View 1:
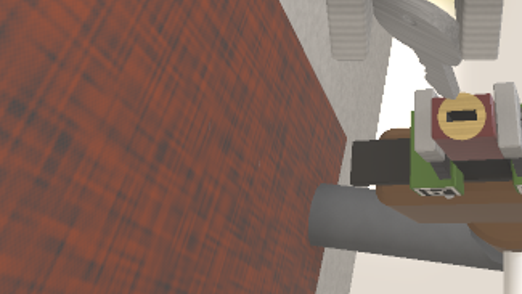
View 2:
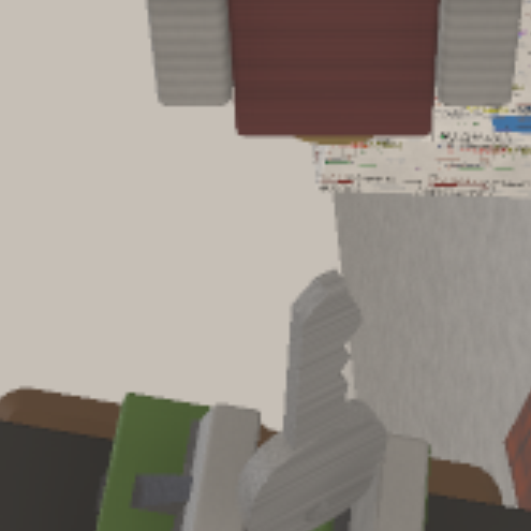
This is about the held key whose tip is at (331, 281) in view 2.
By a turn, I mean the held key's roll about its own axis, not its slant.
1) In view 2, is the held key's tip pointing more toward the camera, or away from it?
toward
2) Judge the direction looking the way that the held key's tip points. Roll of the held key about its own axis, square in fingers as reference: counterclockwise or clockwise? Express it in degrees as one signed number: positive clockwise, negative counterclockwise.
32
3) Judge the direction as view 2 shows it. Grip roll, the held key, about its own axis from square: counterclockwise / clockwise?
counterclockwise
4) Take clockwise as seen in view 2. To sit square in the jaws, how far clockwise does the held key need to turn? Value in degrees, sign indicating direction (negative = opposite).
32
